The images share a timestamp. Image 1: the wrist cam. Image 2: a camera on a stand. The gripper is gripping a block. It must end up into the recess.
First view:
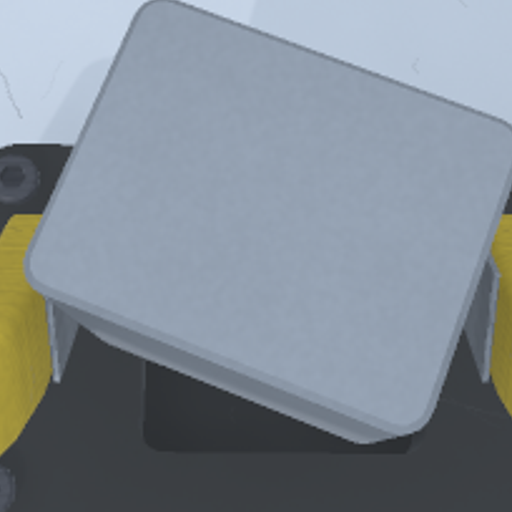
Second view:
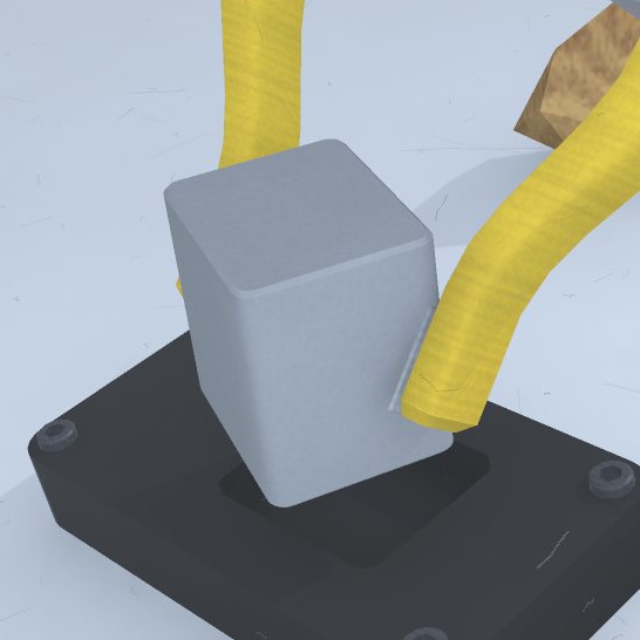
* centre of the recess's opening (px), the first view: (284, 339)
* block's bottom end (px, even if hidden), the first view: (274, 279)
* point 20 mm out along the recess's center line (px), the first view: (299, 303)
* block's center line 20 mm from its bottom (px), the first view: (275, 242)
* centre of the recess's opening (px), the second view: (352, 474)
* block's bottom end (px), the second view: (322, 415)
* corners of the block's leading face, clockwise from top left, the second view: (202, 385), (361, 333), (453, 448), (278, 511)
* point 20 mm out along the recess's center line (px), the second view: (324, 369)
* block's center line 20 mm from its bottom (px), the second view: (306, 300)
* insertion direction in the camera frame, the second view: [0.18, 0.85, 0.50]
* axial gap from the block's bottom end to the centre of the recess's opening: 15.0 mm
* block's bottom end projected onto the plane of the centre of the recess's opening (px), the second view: (344, 493)
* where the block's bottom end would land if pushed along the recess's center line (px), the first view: (266, 308)
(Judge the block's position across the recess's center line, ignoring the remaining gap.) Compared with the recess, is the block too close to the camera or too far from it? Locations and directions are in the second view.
Too close
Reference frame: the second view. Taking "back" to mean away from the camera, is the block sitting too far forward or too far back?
too far forward
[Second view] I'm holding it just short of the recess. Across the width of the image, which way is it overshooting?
To the left.
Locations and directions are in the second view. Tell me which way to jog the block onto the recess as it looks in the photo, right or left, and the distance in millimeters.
Right, 2.0 millimeters
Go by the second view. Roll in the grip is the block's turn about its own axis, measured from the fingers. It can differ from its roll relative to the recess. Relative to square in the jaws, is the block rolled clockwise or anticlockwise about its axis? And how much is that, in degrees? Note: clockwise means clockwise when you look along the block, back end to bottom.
21 degrees clockwise
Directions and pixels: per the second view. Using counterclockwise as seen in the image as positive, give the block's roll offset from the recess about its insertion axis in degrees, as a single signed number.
-21
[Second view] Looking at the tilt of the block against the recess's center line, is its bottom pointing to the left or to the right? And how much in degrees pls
6 degrees left
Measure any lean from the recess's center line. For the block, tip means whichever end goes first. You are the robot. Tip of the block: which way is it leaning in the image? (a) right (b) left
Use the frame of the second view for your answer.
b
